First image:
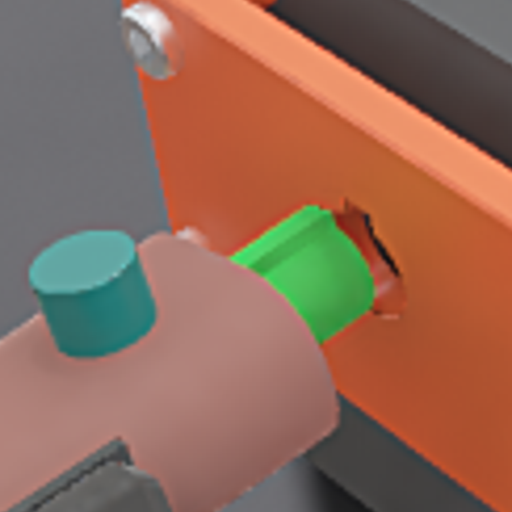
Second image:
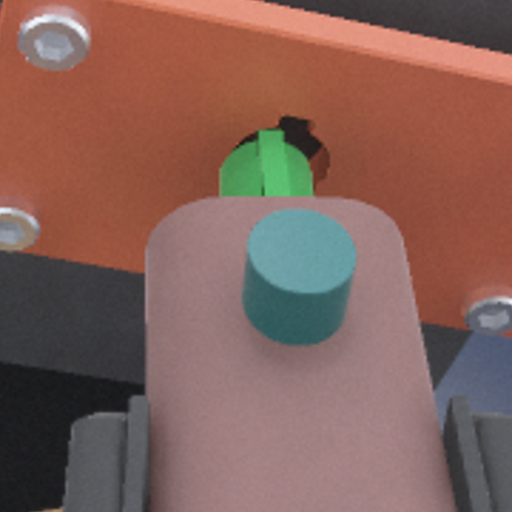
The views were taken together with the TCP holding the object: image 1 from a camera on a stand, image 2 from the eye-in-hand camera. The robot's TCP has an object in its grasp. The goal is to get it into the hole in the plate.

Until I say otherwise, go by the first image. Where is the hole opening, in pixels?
(364, 265)

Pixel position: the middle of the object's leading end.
(339, 264)

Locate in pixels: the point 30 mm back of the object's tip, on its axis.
(63, 456)

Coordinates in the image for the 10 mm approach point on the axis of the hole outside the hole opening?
(274, 325)

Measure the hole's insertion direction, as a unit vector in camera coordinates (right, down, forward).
[0.73, -0.53, 0.44]

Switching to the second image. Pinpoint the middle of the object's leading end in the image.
(264, 171)

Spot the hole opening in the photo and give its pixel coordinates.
(279, 164)

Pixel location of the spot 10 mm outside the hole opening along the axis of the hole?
(285, 239)

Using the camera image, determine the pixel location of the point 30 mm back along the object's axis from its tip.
(293, 443)

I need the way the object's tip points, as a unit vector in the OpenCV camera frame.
[-0.03, -0.58, 0.82]

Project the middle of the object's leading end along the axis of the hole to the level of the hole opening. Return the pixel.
(264, 161)

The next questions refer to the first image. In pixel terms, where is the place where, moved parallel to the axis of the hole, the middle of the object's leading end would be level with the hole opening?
(352, 256)

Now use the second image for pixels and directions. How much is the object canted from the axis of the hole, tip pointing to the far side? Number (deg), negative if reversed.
0

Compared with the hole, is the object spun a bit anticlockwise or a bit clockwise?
anticlockwise

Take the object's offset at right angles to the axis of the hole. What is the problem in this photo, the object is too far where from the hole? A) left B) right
A

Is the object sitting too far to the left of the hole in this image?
Yes

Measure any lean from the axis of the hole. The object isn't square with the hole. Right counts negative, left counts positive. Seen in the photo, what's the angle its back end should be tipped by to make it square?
2°

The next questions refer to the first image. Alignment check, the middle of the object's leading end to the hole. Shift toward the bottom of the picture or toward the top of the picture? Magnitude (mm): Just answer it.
Down, 1.3 mm

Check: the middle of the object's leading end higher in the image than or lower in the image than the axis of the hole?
Higher
